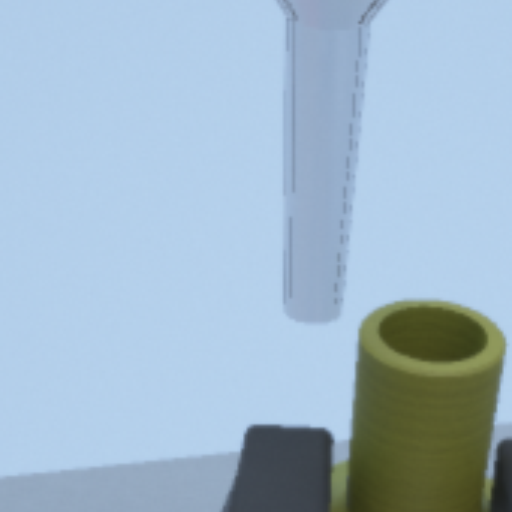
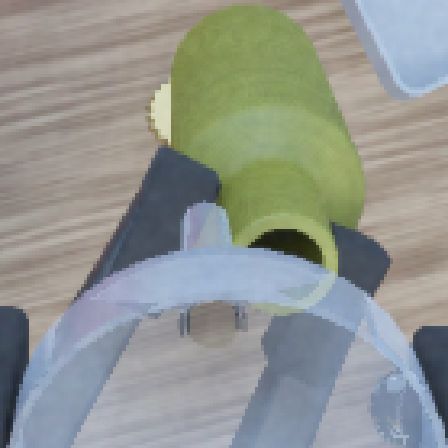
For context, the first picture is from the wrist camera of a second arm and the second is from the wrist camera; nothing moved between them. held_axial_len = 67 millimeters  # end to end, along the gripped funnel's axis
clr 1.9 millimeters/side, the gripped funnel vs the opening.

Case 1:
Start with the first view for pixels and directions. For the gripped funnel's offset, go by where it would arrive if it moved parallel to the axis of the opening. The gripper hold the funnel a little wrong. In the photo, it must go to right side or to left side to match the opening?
Right side
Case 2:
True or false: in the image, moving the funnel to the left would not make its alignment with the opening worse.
False
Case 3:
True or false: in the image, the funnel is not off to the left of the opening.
False
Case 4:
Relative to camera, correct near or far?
Near
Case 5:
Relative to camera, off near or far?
Far
